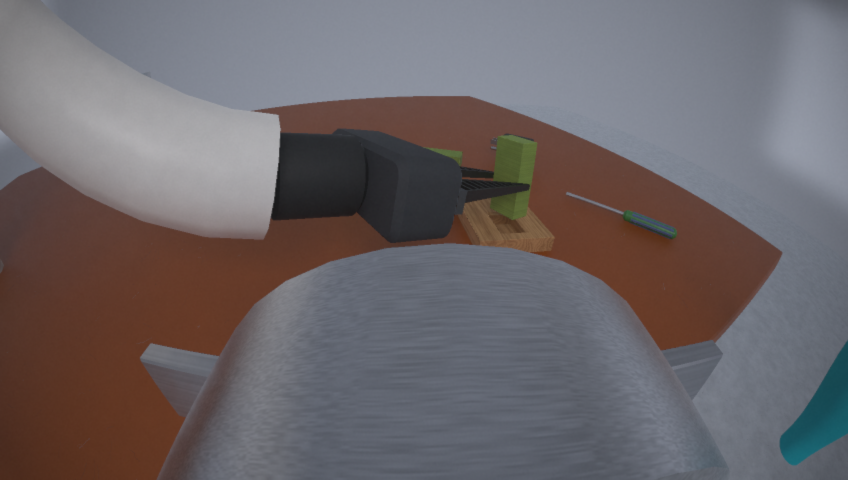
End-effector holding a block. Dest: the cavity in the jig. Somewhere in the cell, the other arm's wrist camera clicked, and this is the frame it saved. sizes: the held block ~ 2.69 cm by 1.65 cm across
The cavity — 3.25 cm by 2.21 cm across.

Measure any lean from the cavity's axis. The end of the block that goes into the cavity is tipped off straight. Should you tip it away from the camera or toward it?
away

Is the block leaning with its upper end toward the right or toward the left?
Its upper end is leaning toward the left.

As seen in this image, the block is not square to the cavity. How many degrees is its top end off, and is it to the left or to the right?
2 degrees, to the left

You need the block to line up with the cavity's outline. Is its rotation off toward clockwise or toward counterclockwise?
It's off toward counterclockwise.

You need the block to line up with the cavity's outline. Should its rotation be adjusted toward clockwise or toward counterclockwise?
It should be adjusted toward clockwise.

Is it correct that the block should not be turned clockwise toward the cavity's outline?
No
